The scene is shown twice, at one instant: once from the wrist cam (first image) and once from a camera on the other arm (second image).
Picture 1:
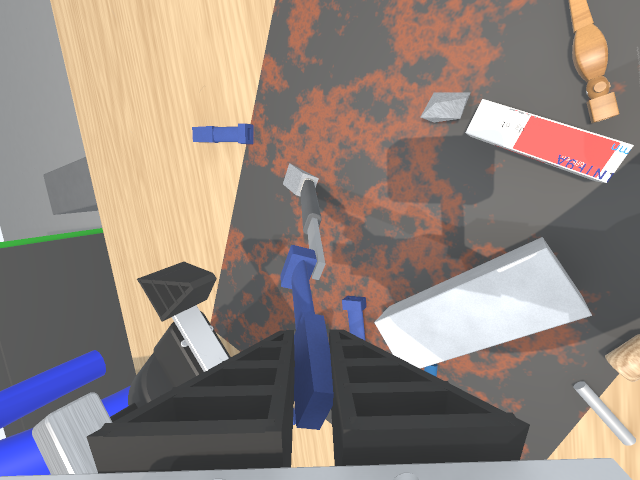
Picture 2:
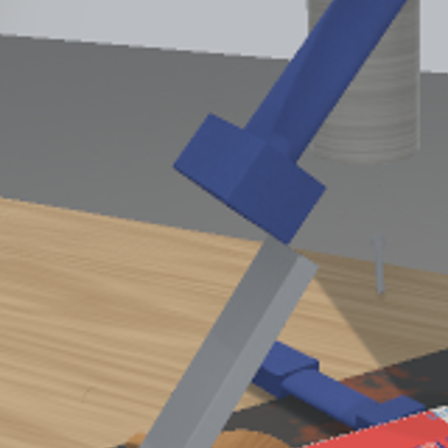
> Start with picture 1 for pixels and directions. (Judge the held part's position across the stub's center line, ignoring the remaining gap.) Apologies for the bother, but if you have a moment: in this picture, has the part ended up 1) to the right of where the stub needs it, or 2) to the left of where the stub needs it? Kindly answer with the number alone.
2
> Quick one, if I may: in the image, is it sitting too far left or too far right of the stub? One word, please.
left
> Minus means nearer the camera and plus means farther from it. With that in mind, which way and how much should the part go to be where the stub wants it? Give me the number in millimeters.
+6.1 mm
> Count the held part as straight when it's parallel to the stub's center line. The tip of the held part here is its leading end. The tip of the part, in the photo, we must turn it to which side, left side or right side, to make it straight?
right
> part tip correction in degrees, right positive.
3
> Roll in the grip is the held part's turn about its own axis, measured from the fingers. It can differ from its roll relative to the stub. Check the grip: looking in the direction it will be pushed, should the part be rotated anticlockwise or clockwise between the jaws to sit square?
It should be rotated anticlockwise between the jaws.
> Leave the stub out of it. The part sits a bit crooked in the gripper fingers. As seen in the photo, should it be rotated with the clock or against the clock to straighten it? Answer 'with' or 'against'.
against
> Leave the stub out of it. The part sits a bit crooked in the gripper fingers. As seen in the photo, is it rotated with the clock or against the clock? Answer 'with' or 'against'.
with
